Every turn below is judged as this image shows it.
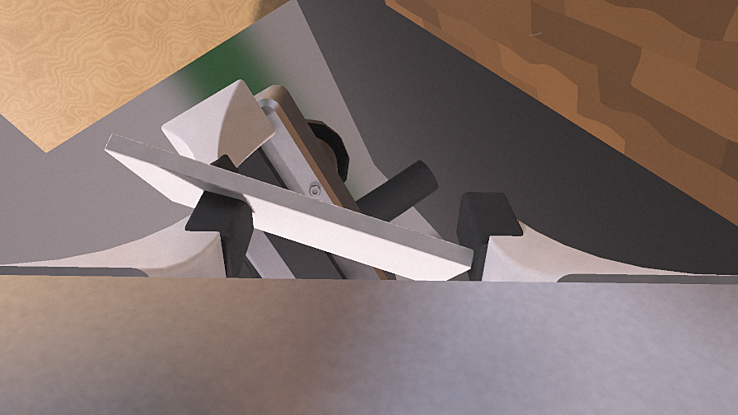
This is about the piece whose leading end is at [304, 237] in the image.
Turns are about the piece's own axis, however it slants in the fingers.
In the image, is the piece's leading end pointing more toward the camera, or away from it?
Away
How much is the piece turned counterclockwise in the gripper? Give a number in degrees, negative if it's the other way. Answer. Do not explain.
-17
